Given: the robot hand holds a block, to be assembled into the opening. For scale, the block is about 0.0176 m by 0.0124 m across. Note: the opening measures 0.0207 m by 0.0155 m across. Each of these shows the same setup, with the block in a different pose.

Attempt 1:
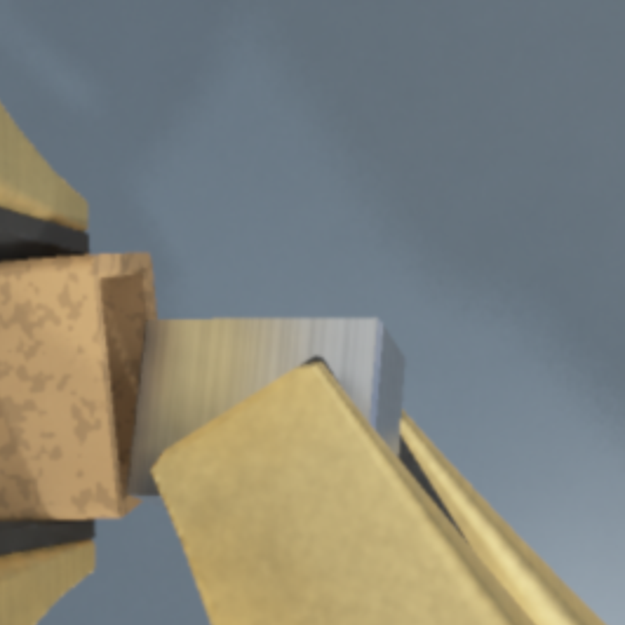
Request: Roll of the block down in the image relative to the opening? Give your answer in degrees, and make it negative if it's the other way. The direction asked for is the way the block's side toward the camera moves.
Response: -22
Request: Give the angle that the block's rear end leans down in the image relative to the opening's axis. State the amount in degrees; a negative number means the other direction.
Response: 4
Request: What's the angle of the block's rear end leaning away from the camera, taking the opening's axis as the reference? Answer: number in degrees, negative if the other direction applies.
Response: -7
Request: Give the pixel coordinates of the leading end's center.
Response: (157, 419)
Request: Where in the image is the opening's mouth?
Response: (136, 377)
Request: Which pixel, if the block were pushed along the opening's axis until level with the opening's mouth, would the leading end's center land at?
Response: (143, 420)

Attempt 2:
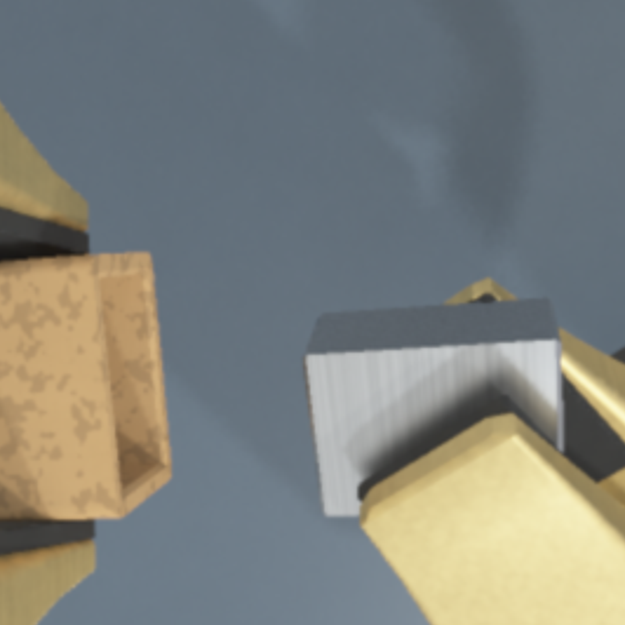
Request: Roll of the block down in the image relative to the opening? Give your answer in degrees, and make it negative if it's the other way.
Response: 15
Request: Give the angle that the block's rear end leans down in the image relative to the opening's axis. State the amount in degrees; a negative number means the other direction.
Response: 0
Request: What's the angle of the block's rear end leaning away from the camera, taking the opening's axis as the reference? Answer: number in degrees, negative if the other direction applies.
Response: -1
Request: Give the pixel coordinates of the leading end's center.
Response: (318, 413)
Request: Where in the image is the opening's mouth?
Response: (136, 377)
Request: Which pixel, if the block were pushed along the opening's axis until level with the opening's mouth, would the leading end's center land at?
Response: (155, 421)

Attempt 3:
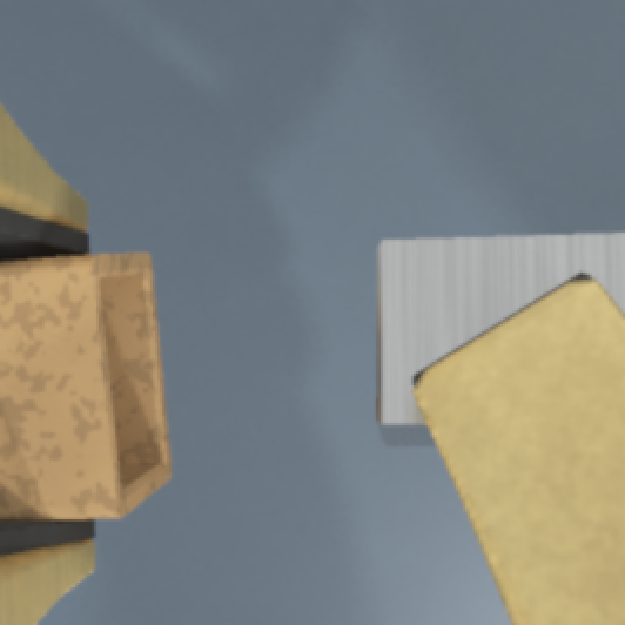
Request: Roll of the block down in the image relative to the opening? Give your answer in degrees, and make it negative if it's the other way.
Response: -20
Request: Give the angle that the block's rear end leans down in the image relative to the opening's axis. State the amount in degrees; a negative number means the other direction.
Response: 3
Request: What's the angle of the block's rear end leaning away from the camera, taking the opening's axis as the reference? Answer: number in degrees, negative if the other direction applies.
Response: 2
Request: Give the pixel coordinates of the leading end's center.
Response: (379, 347)
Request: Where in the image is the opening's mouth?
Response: (136, 377)
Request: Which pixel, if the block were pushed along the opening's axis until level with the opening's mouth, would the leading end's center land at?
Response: (138, 362)

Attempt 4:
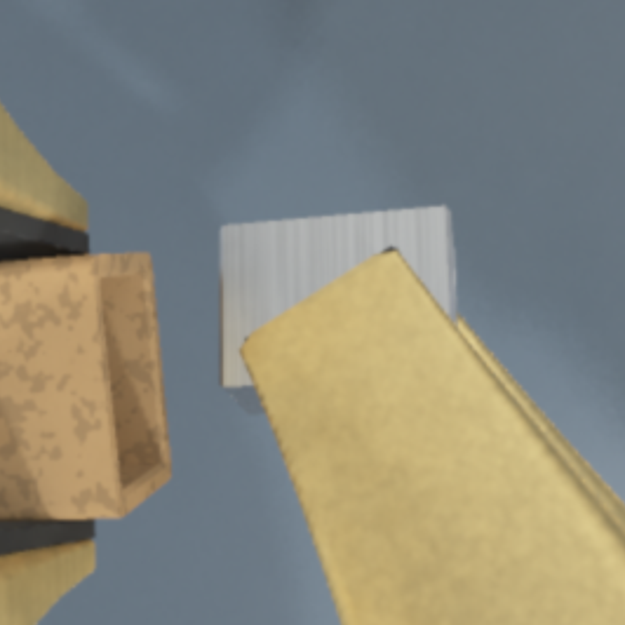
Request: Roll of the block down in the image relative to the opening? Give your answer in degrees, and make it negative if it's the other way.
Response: -22
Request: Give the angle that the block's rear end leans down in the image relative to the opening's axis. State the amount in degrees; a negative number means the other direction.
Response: 0
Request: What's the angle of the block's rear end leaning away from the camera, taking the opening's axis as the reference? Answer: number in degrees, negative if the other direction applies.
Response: 0
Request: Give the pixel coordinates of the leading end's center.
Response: (231, 323)
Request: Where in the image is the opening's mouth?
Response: (136, 377)
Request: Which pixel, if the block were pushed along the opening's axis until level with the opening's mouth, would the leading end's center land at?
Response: (161, 328)

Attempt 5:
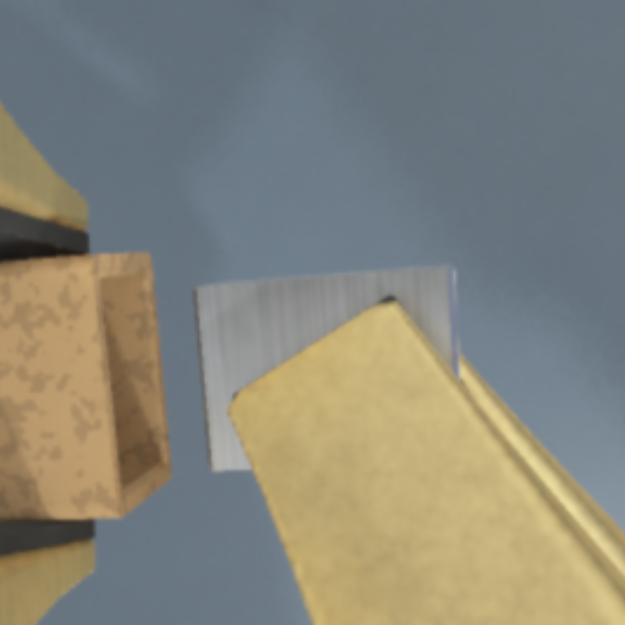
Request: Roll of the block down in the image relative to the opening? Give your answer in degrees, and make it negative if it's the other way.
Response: 0
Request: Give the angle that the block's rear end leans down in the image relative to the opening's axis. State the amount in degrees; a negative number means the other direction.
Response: 0
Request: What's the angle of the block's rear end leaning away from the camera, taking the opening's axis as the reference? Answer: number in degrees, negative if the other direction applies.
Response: 0
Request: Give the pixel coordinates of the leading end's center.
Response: (214, 372)
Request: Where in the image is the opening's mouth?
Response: (136, 377)
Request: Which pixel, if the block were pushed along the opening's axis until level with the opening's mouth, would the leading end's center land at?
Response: (136, 377)

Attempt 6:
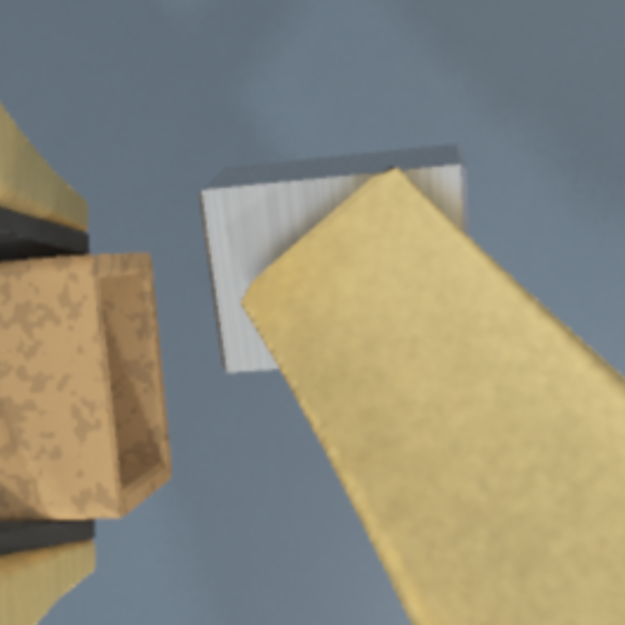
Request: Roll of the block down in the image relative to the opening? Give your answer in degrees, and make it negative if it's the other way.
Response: 13
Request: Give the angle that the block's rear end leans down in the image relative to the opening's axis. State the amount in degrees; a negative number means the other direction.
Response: 0
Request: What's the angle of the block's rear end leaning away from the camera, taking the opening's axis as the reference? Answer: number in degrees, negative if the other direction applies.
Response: 1
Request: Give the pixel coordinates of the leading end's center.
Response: (221, 268)
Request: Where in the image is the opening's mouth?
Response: (136, 377)
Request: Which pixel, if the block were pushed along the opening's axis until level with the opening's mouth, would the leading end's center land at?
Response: (128, 275)

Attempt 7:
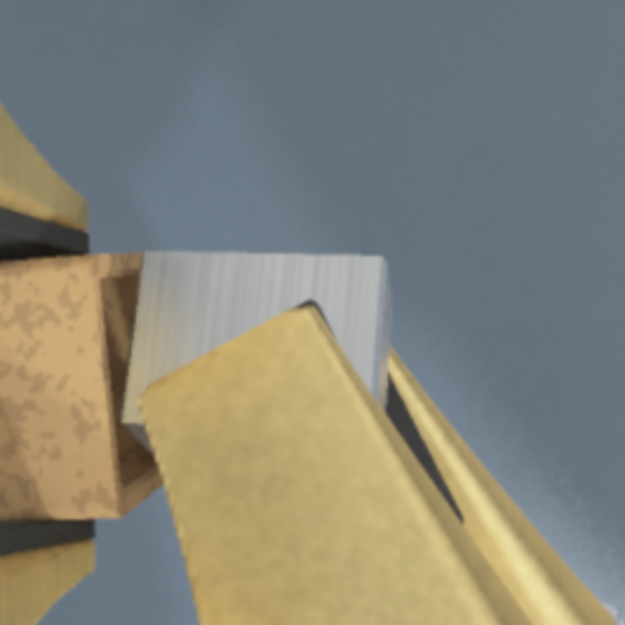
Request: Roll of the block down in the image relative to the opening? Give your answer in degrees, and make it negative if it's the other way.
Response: -26
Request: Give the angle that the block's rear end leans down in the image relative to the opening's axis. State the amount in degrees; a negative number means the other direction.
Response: 6
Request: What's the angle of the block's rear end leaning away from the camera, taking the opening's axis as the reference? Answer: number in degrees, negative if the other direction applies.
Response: 0
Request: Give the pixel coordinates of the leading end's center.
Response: (145, 356)
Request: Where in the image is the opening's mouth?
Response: (136, 377)
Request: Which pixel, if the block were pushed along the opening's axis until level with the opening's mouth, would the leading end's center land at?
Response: (135, 357)

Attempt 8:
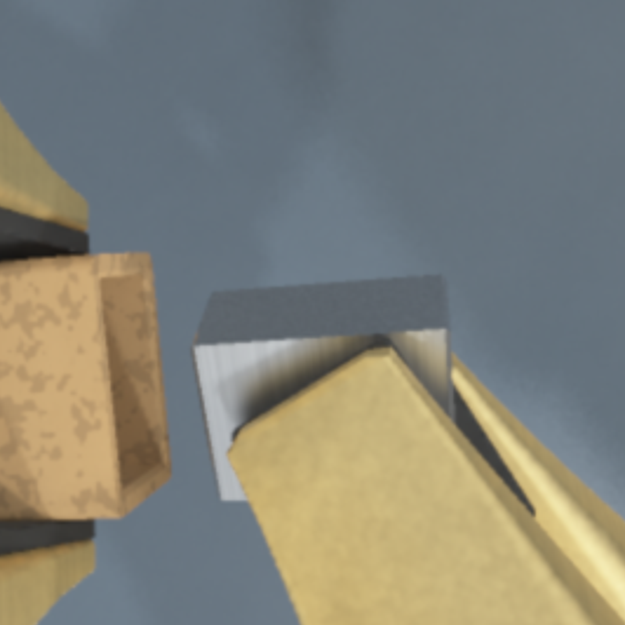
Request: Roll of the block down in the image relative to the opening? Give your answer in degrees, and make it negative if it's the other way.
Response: 22
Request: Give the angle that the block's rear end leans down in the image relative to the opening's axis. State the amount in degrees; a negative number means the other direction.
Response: 0
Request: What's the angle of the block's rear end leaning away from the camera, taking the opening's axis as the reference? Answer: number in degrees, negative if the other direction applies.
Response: 2
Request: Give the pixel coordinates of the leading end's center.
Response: (213, 395)
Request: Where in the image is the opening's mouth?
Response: (136, 377)
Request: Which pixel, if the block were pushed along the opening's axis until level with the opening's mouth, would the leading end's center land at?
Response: (143, 399)
